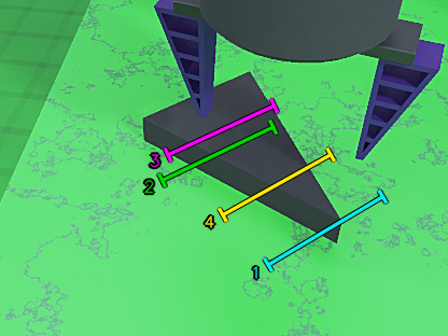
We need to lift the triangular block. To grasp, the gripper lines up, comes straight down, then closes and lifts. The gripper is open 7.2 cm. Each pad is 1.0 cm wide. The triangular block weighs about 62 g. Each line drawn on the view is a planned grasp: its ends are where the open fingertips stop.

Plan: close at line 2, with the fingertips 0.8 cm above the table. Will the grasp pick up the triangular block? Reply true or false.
false
